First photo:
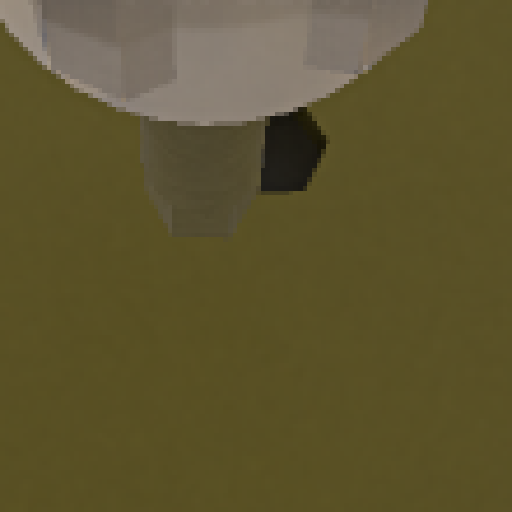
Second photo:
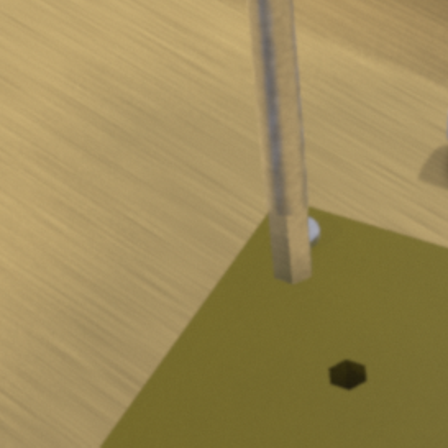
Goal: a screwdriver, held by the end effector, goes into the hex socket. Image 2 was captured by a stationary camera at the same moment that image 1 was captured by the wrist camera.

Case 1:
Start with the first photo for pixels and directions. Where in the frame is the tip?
(202, 189)

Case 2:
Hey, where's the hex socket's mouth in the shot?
(273, 145)

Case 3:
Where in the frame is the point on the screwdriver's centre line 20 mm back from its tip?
(203, 113)

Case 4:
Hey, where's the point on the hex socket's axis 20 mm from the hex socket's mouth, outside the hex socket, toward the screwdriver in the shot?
(299, 83)

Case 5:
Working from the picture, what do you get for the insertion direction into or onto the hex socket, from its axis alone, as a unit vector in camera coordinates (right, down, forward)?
[-0.03, 0.23, 0.97]

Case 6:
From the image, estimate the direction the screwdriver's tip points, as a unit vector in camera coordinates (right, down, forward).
[0.00, 0.25, 0.97]

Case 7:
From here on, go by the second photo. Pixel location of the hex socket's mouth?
(347, 374)

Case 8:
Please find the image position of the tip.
(293, 271)

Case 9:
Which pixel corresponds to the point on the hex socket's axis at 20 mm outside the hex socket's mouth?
(342, 248)

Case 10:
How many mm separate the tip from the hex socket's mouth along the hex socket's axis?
18.2 mm

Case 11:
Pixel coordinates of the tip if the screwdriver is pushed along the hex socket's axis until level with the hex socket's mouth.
(300, 386)

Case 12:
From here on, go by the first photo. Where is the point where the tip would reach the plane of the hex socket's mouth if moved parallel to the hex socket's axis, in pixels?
(187, 236)

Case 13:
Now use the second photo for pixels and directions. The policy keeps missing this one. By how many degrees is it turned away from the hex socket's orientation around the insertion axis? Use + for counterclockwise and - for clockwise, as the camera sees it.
-5.2°

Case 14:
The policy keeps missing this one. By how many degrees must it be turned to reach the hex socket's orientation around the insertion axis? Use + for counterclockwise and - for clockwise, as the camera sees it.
5.2°

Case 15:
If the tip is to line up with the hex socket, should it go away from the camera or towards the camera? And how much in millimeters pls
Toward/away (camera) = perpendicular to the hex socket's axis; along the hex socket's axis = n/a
1.4 mm away

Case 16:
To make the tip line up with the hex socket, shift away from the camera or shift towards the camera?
Away

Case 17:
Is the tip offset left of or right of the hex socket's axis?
Left

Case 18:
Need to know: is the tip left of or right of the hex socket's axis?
Left

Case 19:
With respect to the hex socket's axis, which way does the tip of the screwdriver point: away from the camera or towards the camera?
Towards

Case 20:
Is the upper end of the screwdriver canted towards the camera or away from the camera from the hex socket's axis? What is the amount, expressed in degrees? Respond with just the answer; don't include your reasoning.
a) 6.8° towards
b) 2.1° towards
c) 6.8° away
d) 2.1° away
d

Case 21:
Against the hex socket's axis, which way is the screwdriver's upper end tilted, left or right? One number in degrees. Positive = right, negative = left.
-0.9

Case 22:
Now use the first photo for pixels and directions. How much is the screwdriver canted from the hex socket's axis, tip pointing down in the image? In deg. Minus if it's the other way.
1.3
